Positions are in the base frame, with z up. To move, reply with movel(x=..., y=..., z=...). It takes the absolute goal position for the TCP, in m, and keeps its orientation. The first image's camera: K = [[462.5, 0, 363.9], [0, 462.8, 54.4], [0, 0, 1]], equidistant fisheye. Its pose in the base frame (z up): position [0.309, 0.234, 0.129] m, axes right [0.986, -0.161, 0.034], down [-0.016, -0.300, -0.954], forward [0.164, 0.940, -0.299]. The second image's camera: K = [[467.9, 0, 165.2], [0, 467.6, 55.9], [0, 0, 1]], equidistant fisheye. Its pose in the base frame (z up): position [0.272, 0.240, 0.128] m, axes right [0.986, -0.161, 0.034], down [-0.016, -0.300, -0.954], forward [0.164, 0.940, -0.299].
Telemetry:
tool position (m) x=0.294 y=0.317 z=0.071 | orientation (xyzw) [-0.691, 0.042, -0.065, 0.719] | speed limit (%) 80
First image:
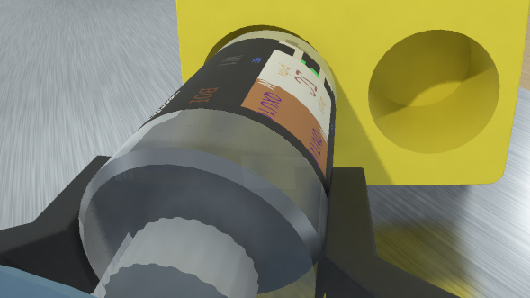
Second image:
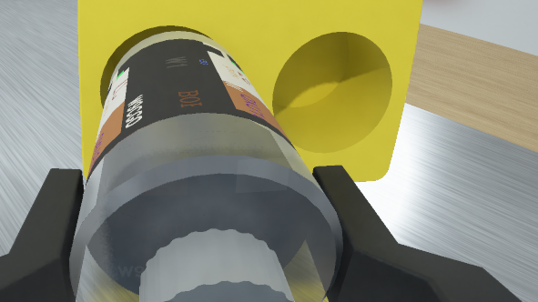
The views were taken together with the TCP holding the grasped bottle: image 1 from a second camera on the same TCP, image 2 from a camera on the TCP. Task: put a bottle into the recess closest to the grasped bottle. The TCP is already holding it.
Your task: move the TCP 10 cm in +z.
movel(x=0.294, y=0.317, z=0.171)

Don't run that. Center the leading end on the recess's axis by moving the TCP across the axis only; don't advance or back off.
movel(x=0.292, y=0.317, z=0.071)
